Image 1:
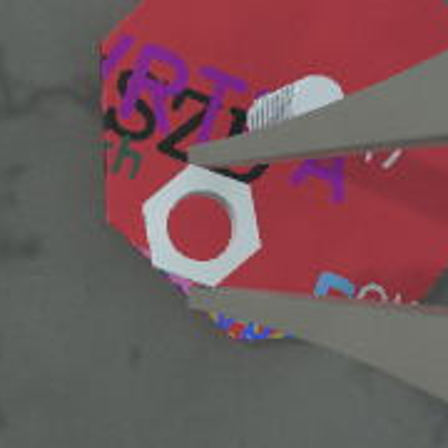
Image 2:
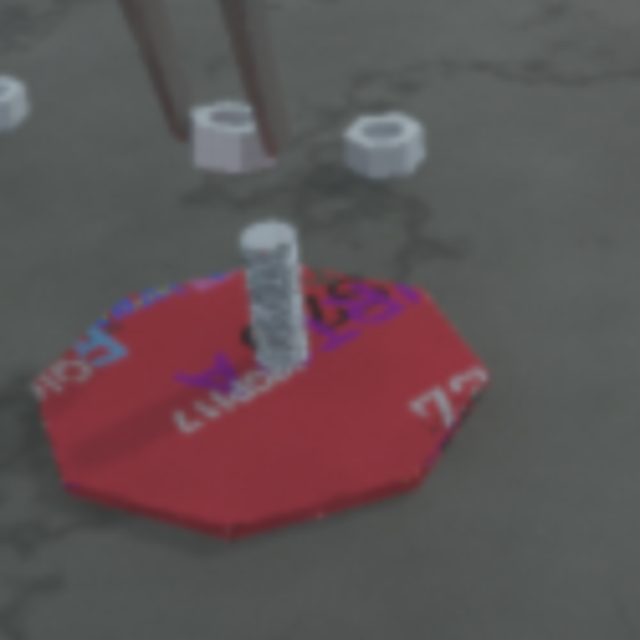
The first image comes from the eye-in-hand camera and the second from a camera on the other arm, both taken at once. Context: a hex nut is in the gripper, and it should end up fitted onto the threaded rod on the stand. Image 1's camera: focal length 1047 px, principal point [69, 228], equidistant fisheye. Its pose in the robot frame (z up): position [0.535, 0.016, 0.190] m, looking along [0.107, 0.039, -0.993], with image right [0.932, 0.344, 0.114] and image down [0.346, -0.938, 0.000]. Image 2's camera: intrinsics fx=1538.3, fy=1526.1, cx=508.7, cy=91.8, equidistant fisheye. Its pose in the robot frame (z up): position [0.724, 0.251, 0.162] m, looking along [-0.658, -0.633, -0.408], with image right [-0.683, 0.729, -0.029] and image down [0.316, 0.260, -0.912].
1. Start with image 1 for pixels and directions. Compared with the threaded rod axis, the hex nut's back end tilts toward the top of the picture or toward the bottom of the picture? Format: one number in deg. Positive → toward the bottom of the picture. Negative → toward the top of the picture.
-6

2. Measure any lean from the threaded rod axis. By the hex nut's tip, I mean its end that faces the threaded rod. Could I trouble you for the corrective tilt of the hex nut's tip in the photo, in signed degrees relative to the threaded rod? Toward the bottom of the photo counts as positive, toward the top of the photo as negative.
-6°

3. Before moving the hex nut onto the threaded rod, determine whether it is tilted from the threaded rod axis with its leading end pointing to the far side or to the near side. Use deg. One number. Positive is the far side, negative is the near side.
9

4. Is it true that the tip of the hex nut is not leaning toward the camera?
Yes

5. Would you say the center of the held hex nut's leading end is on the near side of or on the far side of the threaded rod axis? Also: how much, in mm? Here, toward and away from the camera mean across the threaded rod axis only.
near side, 25 mm

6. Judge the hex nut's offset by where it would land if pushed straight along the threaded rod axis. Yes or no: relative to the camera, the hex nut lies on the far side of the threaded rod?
No

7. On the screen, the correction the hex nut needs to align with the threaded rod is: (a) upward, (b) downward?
(a) upward

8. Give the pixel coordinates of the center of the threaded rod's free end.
[319, 104]

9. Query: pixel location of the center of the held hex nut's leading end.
[198, 229]

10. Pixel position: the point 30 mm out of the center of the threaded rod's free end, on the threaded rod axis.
[395, 79]

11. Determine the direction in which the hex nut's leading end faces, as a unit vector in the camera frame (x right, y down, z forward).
[0.06, 0.07, 1.00]

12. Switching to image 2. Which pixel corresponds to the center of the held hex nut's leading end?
[232, 158]

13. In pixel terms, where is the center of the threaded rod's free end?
[267, 234]

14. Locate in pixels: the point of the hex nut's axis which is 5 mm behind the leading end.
[234, 134]

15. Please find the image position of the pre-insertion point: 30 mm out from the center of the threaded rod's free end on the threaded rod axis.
[250, 80]

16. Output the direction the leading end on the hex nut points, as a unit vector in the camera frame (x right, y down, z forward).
[-0.10, 0.95, 0.28]

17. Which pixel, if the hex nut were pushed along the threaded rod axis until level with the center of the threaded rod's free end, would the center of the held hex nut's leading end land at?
[233, 166]

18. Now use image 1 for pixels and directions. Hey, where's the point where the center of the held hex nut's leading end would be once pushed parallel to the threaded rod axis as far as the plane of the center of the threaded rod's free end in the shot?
[195, 229]
